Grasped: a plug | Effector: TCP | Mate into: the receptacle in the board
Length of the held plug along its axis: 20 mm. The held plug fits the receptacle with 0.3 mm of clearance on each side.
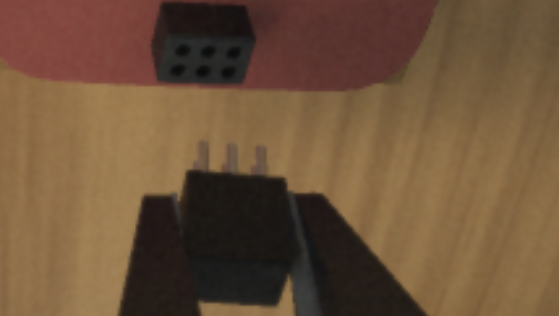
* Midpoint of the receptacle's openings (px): [206, 62]
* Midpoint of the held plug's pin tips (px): [228, 156]
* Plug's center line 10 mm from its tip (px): [231, 218]
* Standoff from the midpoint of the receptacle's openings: 0.0184 m
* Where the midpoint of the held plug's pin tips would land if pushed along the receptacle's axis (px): [205, 57]
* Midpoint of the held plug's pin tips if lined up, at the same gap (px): [230, 161]

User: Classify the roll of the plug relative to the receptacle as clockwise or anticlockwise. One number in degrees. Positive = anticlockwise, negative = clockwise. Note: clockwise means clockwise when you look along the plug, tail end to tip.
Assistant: 3

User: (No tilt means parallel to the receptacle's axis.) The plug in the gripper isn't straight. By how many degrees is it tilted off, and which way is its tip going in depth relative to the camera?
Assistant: 3°, tip away from the camera

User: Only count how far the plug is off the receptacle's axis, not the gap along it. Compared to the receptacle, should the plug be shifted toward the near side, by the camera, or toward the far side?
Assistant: Toward the far side, 0.9 mm.

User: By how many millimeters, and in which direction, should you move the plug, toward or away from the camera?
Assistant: 0.9 mm away from the camera

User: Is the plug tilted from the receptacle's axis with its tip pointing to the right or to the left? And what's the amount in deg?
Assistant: 7 degrees right

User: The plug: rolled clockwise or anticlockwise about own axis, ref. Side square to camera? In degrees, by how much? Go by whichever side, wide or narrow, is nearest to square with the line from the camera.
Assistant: 12 degrees clockwise
